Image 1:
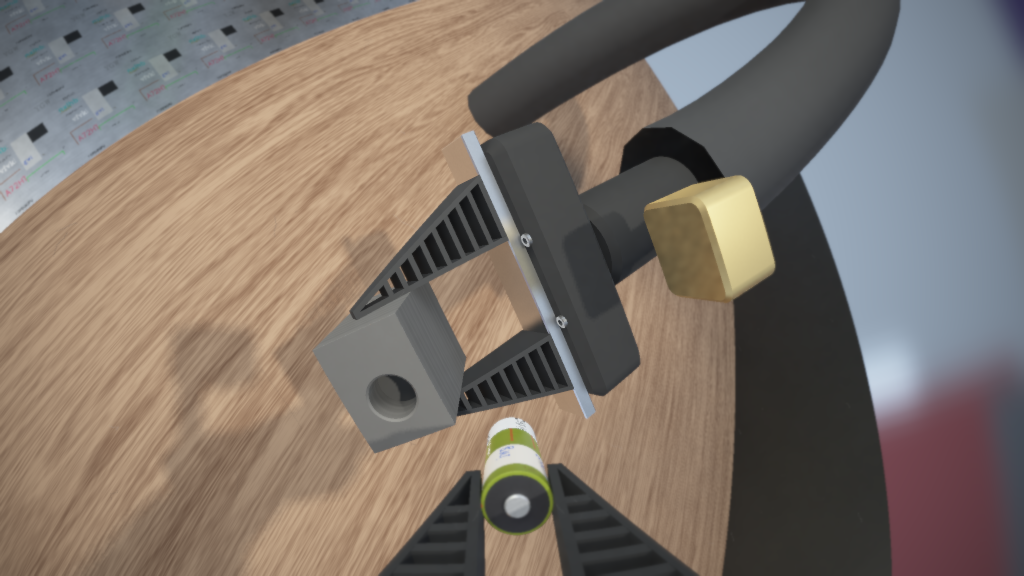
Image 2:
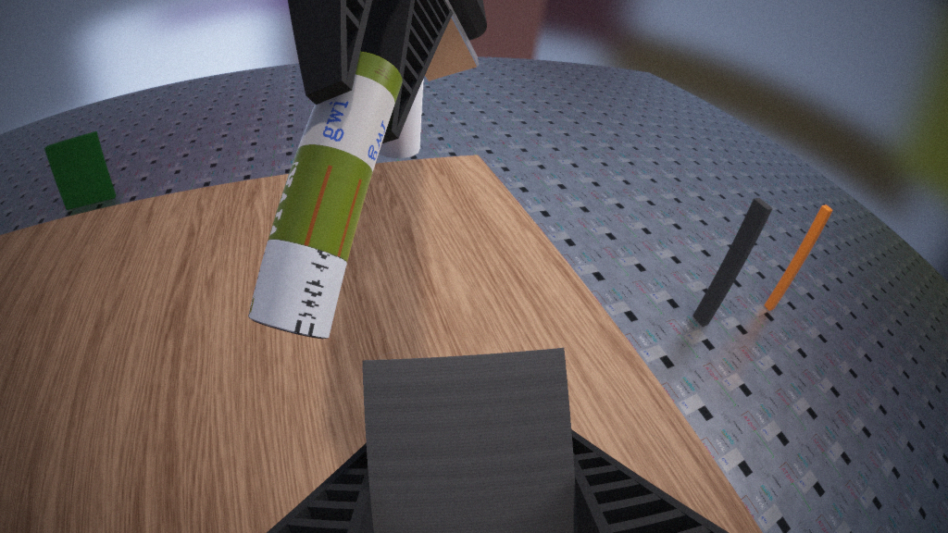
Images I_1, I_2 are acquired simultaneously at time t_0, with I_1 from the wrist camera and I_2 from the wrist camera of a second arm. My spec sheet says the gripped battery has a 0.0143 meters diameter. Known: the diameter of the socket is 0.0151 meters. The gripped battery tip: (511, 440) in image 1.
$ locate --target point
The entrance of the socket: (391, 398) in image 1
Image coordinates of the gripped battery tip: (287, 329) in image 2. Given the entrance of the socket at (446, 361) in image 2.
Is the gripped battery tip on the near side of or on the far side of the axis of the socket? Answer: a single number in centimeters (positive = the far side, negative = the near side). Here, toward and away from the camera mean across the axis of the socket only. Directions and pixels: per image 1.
0.42
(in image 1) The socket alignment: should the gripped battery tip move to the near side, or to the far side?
Near side
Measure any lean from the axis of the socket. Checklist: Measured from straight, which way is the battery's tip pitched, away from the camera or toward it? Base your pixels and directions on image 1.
The tip is pitched 17.0° away from the camera.
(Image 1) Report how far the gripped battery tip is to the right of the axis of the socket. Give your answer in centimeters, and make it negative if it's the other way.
3.77
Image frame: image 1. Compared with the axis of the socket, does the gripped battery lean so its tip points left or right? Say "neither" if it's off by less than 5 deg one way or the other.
neither
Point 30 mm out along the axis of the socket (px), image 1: (367, 453)
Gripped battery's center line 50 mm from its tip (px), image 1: (517, 504)
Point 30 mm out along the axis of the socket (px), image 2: (439, 235)
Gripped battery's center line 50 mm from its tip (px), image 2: (367, 72)
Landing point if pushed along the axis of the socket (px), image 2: (287, 354)
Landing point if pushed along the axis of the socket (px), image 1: (511, 432)
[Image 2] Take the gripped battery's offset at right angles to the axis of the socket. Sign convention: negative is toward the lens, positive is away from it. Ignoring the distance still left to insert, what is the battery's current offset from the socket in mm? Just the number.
-22.7
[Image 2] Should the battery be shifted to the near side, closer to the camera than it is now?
No
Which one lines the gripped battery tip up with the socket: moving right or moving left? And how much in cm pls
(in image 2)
Right, 3.04 cm
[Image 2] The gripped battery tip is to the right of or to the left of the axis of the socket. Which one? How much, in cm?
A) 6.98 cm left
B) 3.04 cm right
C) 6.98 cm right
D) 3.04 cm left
D
